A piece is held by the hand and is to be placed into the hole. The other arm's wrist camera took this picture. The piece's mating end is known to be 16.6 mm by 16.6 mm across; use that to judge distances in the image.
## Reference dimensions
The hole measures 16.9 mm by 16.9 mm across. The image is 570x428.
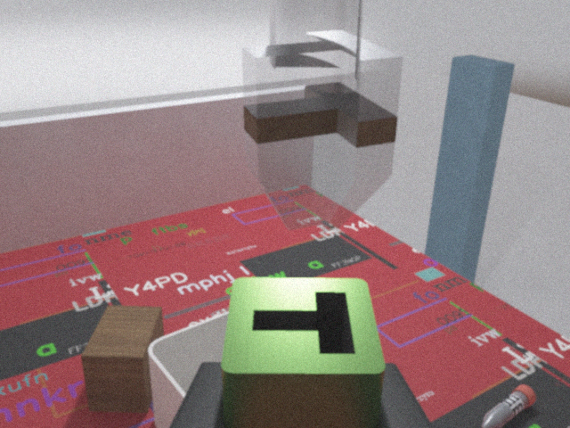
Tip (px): [307, 223]
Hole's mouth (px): [301, 320]
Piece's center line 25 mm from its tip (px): [311, 51]
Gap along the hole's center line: 22.0 mm
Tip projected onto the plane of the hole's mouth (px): [303, 340]
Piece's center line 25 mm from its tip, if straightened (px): [313, 50]
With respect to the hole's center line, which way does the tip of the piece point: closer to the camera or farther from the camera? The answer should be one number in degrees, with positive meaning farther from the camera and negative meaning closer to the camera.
+1
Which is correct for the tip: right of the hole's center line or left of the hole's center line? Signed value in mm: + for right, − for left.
+0.5
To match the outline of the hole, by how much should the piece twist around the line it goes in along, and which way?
Clockwise, 21°.
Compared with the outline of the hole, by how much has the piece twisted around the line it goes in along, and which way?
Anticlockwise, 21°.
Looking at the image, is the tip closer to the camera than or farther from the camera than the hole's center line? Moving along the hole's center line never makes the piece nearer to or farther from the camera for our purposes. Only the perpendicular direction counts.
Closer
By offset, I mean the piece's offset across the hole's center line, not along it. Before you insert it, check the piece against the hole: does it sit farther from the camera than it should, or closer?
Closer
